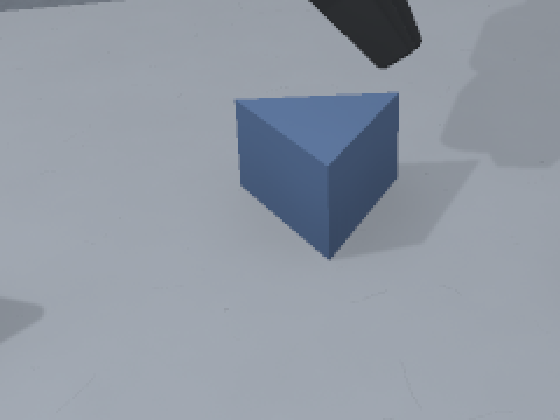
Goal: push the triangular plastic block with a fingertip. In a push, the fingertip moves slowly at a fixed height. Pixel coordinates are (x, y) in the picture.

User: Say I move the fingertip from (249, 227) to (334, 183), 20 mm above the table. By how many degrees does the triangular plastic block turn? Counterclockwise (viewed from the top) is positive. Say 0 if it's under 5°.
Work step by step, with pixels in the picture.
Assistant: In the picture, it goes mostly right.
The center of mass is at (321, 162).
The push's line passes below the center of mass.
Pushing right, below the center of mass, turns it counterclockwise.
Answer: 17
